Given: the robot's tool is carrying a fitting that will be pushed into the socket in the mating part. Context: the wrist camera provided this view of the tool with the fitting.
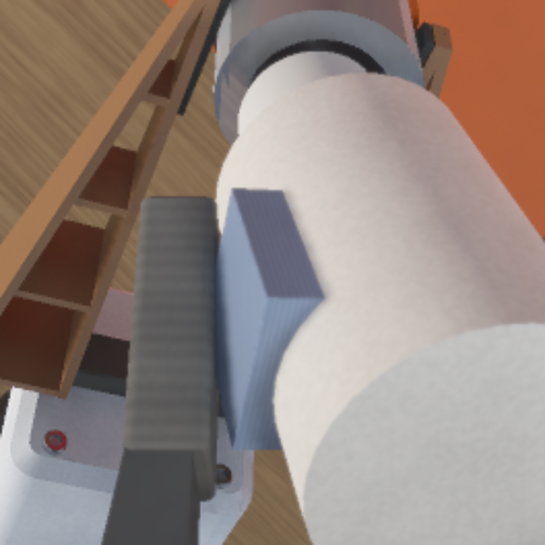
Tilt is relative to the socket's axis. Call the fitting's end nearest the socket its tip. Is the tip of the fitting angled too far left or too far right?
Too far left

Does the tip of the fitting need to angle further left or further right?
Further right

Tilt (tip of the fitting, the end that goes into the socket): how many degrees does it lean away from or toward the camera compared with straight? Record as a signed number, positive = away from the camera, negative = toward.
6°

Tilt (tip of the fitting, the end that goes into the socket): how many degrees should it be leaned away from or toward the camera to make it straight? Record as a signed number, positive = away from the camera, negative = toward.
-6°

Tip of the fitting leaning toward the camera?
No

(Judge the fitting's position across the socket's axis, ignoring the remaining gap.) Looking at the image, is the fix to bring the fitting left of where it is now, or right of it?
The fix is to bring it right.
